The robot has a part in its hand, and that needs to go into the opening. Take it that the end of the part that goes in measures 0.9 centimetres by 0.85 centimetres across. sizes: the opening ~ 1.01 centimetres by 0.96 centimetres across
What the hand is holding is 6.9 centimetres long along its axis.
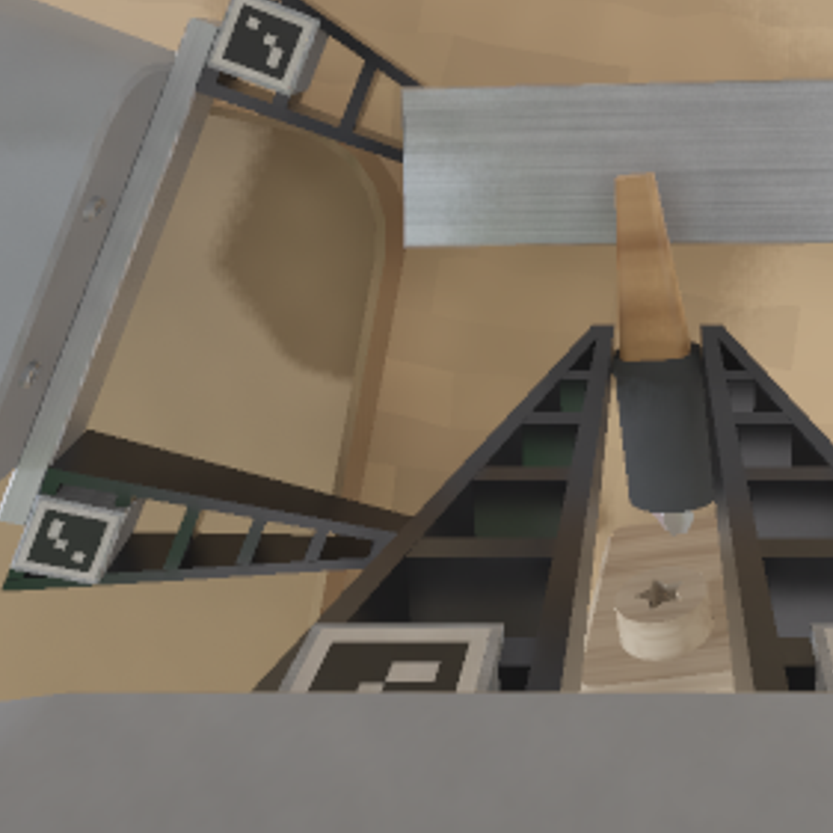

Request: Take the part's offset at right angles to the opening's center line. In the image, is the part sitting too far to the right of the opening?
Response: Yes
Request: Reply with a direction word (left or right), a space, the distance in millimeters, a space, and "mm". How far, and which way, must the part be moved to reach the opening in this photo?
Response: left 5.0 mm
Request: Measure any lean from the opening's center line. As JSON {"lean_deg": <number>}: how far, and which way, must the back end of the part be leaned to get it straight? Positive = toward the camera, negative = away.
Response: {"lean_deg": -6}
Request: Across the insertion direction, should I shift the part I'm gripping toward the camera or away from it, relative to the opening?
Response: I should shift it away from the camera.
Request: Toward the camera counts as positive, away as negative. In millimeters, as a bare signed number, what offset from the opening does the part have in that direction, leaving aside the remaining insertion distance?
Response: 1.6
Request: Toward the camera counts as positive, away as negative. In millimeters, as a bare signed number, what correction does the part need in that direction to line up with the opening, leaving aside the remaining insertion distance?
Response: -1.6
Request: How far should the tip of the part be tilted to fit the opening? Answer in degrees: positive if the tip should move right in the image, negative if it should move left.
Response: +2°
